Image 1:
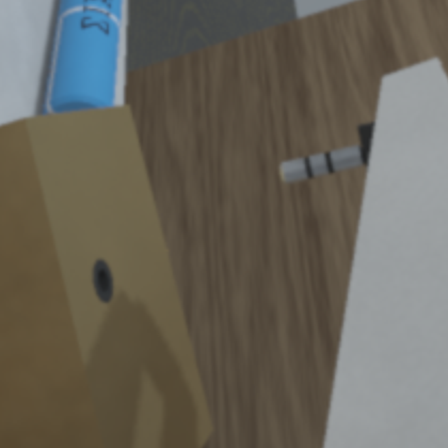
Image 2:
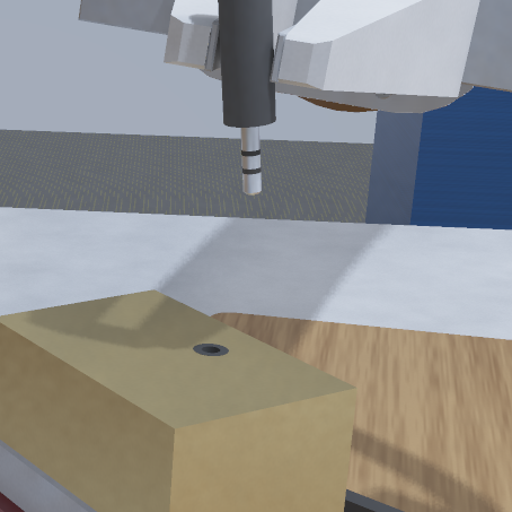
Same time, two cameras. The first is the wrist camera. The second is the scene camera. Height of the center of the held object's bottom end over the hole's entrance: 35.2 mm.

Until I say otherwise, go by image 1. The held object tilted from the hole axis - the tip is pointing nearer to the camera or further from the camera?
nearer

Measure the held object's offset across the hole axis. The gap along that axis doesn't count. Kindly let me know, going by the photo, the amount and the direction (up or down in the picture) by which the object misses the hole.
Up, 8.9 mm

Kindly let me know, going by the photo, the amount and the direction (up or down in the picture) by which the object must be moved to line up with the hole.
Down, 8.9 mm

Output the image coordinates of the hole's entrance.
(103, 280)

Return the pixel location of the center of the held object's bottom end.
(281, 174)

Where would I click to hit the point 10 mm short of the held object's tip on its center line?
(340, 160)

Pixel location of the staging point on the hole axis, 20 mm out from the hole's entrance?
(211, 250)

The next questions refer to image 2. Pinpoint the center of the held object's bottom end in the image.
(252, 193)

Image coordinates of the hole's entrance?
(210, 349)

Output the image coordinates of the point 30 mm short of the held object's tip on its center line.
(246, 36)

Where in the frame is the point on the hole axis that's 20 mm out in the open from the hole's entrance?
(217, 256)

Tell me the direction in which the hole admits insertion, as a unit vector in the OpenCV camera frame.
[-0.01, 0.94, 0.34]

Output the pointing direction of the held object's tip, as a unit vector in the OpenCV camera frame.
[0.11, 0.94, 0.34]

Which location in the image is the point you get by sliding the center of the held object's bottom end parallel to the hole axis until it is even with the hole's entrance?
(239, 363)

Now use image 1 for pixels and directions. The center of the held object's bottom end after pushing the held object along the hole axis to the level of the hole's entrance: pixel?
(89, 229)

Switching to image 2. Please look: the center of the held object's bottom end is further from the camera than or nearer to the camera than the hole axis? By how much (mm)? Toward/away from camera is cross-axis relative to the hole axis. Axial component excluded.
nearer, 6.8 mm
